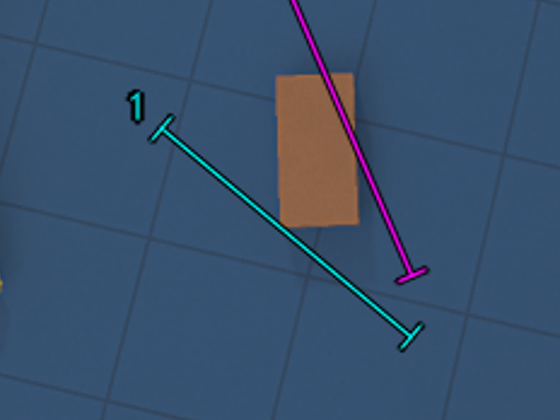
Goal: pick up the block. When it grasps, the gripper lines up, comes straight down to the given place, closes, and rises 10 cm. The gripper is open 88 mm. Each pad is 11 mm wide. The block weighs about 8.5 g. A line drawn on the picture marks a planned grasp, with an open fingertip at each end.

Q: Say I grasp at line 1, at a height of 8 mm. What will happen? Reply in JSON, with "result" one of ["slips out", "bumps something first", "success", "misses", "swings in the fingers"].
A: {"result": "slips out"}
